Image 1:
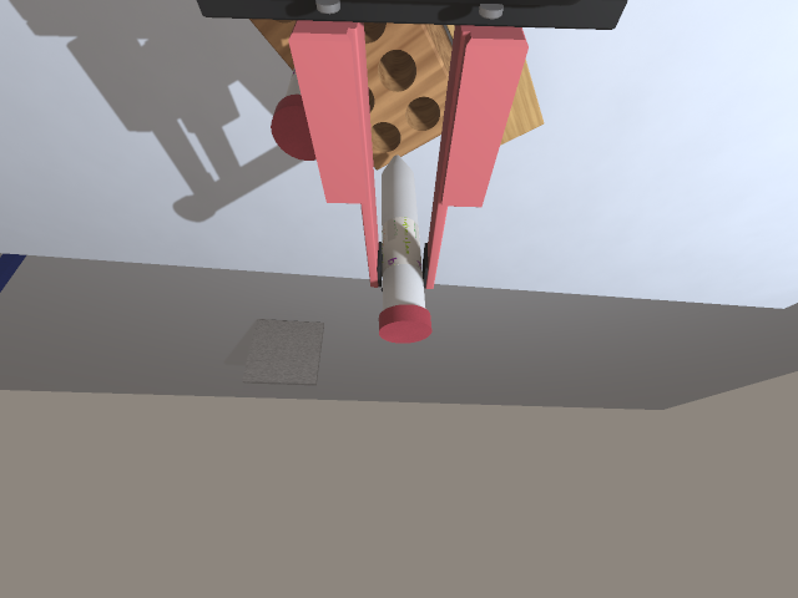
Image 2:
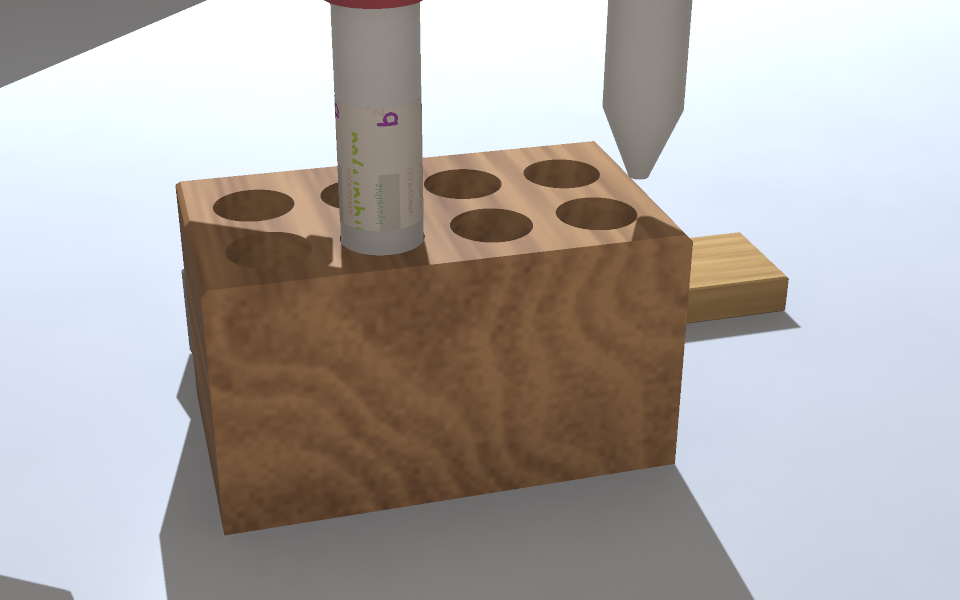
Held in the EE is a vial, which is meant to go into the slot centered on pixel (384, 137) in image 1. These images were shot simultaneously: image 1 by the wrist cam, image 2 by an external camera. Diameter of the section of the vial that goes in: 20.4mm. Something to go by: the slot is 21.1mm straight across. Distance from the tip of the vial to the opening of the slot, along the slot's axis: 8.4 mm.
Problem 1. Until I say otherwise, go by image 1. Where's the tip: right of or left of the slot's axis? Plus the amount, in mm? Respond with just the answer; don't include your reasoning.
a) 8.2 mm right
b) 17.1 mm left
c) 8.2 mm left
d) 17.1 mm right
a

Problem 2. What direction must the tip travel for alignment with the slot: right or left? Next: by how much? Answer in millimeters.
8.2 mm left

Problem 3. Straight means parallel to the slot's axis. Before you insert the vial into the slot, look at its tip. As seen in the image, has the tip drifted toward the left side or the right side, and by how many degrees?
The left side, 2 degrees

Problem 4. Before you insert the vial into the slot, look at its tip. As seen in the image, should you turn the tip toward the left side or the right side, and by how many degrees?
The right side, 2 degrees

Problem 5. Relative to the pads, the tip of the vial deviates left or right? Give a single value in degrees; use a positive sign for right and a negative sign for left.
-4

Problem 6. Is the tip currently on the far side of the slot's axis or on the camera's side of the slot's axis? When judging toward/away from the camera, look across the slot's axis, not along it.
Far side

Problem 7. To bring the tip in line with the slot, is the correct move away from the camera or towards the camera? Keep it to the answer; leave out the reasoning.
Towards
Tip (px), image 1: (396, 158)
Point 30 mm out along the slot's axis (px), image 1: (383, 169)
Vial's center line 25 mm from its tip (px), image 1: (398, 184)
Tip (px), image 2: (638, 176)
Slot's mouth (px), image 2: (596, 213)
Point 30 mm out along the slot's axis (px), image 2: (601, 102)
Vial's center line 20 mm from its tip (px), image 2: (643, 101)
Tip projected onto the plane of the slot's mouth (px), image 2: (636, 206)
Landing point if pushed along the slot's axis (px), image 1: (396, 150)

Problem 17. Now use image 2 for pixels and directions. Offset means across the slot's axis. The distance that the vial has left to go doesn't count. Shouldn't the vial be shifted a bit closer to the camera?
Yes

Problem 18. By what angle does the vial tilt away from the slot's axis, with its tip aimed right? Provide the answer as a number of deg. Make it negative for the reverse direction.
0

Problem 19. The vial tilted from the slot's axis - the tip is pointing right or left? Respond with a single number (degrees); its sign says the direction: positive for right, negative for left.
0

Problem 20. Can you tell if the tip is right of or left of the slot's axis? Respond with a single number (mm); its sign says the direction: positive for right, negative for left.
10.2

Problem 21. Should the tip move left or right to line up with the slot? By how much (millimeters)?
10.2 mm left
